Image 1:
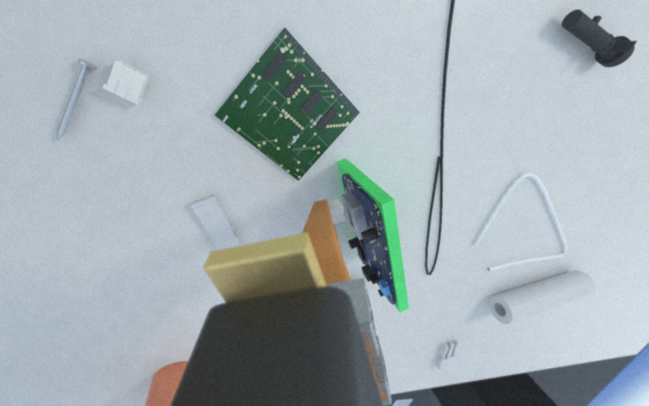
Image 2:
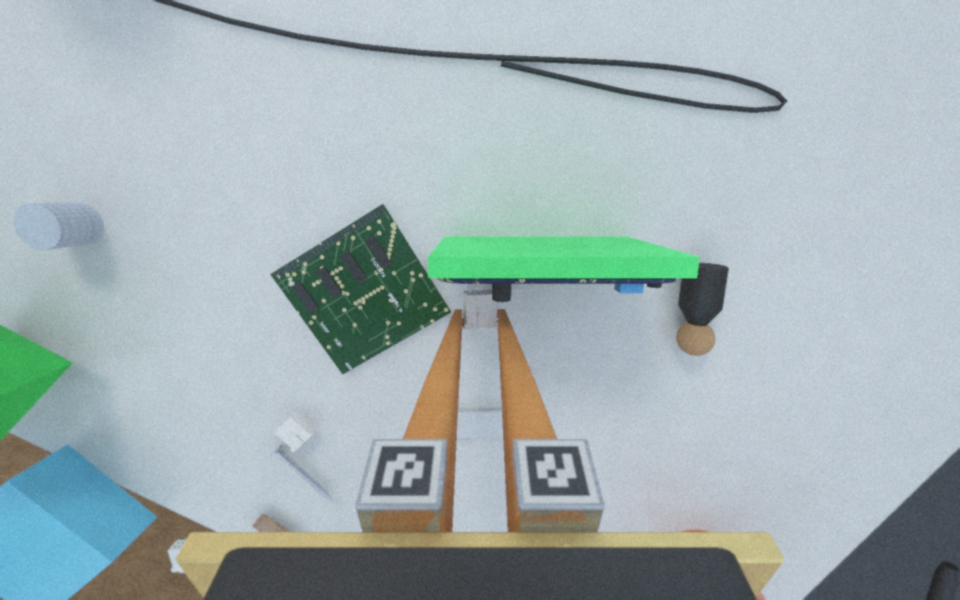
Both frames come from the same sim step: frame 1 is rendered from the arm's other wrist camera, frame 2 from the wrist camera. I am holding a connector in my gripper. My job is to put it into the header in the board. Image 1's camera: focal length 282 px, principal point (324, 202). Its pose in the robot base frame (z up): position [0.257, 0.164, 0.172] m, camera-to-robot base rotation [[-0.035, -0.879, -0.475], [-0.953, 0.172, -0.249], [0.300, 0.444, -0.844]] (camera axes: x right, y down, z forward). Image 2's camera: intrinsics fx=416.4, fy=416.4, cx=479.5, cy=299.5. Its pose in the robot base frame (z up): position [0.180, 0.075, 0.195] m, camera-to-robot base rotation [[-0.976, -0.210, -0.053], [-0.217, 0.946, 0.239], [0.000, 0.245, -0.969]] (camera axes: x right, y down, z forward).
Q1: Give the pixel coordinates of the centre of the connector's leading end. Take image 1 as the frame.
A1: (341, 209)
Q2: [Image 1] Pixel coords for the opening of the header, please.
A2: (350, 217)
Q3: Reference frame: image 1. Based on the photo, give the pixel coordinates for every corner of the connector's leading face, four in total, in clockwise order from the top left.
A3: (338, 198), (342, 206), (345, 220), (340, 212)
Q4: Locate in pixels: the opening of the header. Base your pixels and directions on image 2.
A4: (497, 284)
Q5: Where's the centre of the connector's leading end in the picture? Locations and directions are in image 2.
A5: (480, 292)
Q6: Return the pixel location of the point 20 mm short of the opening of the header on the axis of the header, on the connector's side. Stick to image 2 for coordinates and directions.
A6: (497, 332)
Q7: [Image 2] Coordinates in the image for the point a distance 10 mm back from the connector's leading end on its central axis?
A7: (479, 315)
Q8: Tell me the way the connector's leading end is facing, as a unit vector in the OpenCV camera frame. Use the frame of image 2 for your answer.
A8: [0.02, -0.96, -0.29]
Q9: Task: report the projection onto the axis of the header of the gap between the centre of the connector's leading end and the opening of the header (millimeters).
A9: 3
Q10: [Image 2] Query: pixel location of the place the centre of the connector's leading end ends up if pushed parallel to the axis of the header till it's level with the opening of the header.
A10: (480, 283)
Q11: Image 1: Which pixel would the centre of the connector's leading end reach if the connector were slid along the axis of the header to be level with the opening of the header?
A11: (346, 207)
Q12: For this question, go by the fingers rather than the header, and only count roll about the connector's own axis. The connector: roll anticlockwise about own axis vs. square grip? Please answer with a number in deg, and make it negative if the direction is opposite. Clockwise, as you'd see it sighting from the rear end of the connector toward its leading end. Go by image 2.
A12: -13.4
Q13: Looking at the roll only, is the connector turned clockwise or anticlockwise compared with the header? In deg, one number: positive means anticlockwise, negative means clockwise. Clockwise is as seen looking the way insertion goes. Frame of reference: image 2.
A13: -13.4
